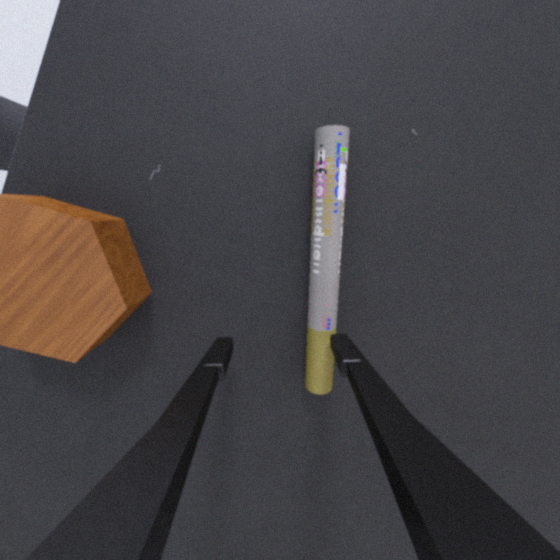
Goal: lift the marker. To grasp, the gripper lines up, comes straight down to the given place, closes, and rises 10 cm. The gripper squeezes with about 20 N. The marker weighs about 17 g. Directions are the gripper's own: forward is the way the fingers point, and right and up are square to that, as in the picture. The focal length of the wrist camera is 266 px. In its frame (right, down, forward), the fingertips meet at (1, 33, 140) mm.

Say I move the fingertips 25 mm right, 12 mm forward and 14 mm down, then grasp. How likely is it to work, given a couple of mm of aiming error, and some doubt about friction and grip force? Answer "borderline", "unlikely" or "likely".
borderline

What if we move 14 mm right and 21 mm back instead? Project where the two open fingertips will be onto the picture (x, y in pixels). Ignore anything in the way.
(256, 365) and (368, 361)

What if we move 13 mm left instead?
(209, 344) and (305, 341)
